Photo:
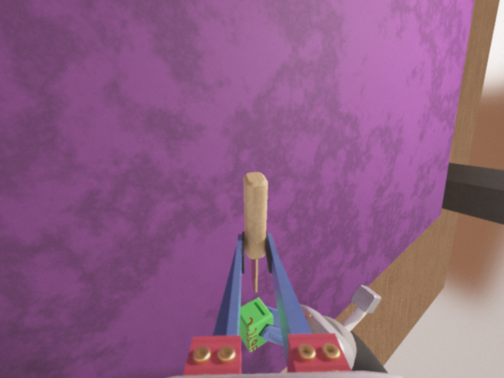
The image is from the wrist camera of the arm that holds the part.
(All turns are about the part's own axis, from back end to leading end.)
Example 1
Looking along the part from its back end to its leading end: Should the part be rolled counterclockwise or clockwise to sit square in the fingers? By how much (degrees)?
clockwise, 11.5 degrees
